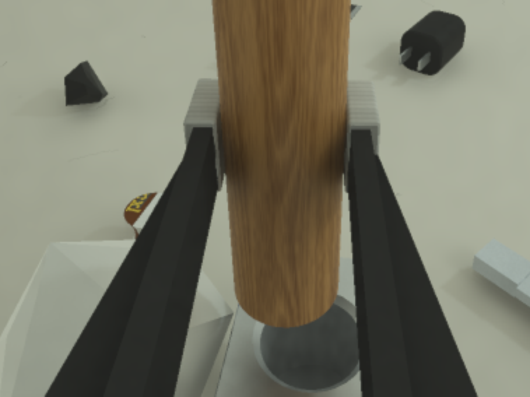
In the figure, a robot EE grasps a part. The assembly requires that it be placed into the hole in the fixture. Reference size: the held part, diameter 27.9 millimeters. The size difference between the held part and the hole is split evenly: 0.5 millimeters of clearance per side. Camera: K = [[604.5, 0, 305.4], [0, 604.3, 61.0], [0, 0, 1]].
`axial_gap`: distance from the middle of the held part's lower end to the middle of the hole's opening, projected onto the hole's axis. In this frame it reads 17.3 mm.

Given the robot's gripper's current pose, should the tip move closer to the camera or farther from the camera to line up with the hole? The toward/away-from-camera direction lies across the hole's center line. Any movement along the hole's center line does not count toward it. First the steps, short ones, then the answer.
Tip at (286, 287), hole at (311, 336)
Gap along the axis ≈ 17.3 mm
Pushed straight in, it lands at (287, 329)
Its miss has a component of 6.6 px farther from the camera
Scale that way ≈ 3.12 px/mm
Offset = 6.6 / 3.12 = 2.1 mm
=> Closer
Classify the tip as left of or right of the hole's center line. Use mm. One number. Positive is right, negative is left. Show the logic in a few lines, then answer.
Tip at (286, 287), hole at (311, 336)
Gap along the axis ≈ 17.3 mm
Pushed straight in, it lands at (287, 329)
Its miss has a component of 23.8 px left
Scale that way ≈ 3.55 px/mm
Offset = 23.8 / 3.55 = 6.7 mm
=> -6.7
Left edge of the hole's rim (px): (259, 336)
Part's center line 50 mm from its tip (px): (284, 136)
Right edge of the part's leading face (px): (330, 287)
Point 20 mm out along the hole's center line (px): (311, 286)
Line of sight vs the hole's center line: 36 degrees
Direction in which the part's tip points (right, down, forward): [0.00, 0.87, 0.49]
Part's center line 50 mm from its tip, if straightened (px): (284, 136)
